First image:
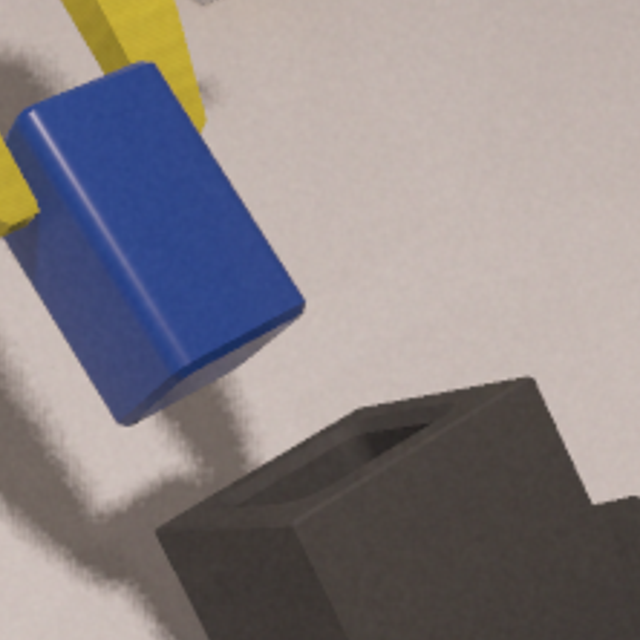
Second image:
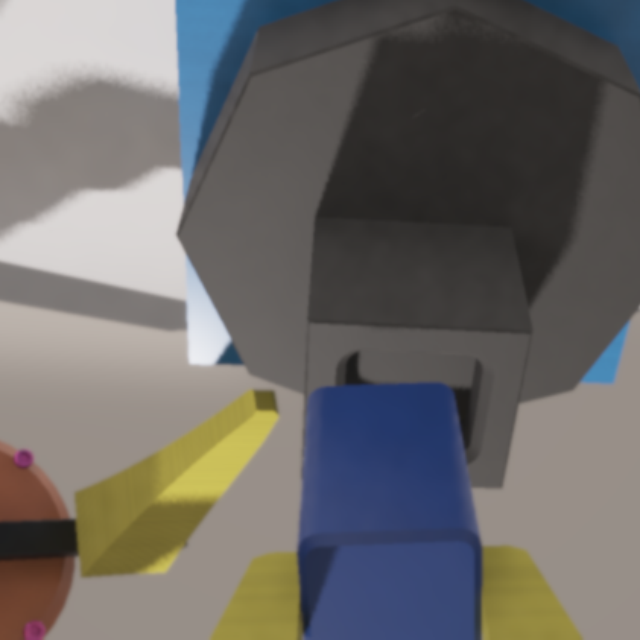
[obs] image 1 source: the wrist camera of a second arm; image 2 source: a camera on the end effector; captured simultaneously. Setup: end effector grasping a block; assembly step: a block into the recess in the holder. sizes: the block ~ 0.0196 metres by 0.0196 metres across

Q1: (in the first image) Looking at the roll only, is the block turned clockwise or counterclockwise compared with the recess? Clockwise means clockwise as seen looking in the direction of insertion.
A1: counterclockwise
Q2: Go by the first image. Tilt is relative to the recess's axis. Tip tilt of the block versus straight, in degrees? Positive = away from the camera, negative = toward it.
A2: -11°
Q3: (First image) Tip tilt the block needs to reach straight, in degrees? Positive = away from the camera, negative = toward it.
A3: +11°
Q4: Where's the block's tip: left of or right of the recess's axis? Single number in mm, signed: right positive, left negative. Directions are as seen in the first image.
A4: -7.3
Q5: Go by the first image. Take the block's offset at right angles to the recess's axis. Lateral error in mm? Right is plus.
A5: -7.3 mm
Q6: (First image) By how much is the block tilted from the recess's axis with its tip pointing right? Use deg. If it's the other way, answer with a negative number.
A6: +6
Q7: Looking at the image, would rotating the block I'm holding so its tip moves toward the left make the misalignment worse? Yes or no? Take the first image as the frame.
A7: No
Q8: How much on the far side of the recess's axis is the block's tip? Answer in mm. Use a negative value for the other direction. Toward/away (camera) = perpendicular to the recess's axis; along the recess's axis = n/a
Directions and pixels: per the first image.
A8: +3.2
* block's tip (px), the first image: (213, 372)
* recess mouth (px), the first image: (329, 457)
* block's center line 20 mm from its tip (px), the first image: (121, 224)
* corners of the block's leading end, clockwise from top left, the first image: (124, 430), (186, 376), (308, 310), (237, 368)
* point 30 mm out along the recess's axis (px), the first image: (209, 211)
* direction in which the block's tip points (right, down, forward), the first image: [0.51, 0.85, -0.09]
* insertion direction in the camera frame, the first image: [0.46, 0.88, 0.11]
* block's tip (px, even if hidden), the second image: (382, 443)
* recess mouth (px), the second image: (410, 410)
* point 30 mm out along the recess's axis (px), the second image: (419, 570)
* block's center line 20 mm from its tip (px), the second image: (387, 533)
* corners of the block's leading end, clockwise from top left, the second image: (314, 389), (446, 384), (448, 495), (321, 500)
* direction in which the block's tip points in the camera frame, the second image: [0.00, -0.39, 0.92]
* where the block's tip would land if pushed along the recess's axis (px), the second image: (381, 377)
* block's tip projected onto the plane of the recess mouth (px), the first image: (267, 480)
